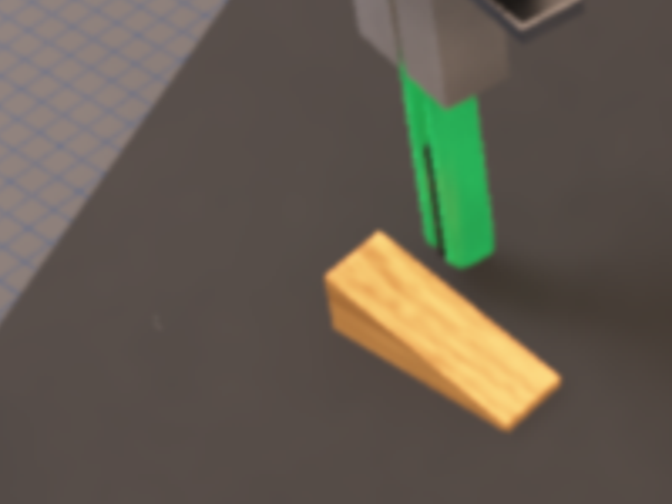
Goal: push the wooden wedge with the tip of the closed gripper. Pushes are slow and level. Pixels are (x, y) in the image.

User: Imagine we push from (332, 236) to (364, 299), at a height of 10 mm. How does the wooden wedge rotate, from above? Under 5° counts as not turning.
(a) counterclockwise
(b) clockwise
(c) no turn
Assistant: a
